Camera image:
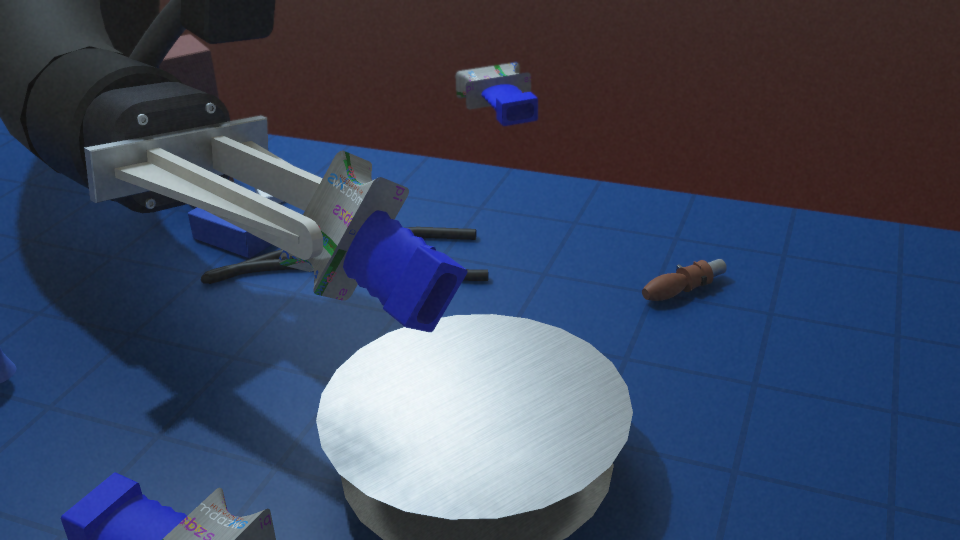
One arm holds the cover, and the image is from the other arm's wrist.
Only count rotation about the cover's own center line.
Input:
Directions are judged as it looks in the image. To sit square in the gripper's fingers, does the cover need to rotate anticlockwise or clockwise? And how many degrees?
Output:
Anticlockwise, 28°
